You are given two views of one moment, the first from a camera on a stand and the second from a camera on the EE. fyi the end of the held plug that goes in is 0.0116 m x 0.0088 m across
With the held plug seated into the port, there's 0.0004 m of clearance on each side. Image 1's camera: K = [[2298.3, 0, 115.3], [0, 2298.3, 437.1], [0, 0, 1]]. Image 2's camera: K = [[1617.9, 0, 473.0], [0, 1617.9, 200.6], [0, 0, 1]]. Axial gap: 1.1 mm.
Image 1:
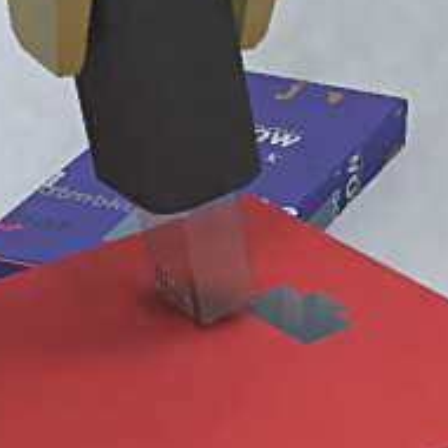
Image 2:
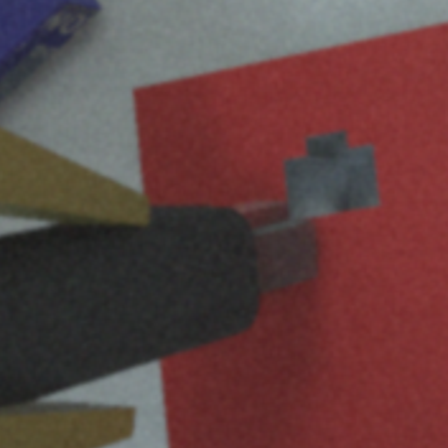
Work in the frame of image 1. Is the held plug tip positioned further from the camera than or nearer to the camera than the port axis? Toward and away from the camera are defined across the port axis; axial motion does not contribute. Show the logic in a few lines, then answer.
Image 1: tip at (203, 297), port at (293, 314)
Image 2: tip at (277, 247), port at (330, 182)
Let g be the gap along the axis, d the offset away from image 1's camera, and s the offset to the right in image 1
s ≈ -9.9 mm
In image 1 it looks 1.6 mm out along the axis: 0.88 g + 0.47 d + 0.01 s = 1.6
In image 2 it looks 5.6 mm out along the axis: 0.5 g + 0.77 d - 0.39 s = 5.6
Solving: g = 1.1 mm, d = 1.5 mm
Answer: further
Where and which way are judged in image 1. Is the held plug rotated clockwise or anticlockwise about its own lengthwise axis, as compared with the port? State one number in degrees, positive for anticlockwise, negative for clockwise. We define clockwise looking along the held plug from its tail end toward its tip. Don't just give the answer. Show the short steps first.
Across its tip, its midline runs from (169, 312) to (237, 282)
Matched to the port, that would run from (172, 314) to (234, 281)
So it's rolled about 9° clockwise
Answer: -9
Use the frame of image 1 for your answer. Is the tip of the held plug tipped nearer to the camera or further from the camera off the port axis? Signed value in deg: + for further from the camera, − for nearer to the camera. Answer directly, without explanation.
1
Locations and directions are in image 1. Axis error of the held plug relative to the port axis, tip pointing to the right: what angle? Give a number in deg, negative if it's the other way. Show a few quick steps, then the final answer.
Tip at (203, 297)
30 mm back along its center line: (152, 46)
If it were straight, that would be at (205, 41)
The difference has a component of 53.0 px to the left
At about 9.64 px/mm, that's 53.0 / 9.64 = 5.5 mm
Its tail end leans asin(5.5 / 30) = 11° that way, so its tip points to the right
Answer: 11
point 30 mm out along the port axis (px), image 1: (301, 57)
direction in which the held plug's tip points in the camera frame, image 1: [0.20, 0.84, 0.51]
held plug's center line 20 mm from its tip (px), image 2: (167, 275)
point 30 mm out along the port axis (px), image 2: (182, 169)
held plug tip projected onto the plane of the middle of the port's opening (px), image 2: (282, 247)
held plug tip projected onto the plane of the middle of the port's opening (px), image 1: (203, 306)
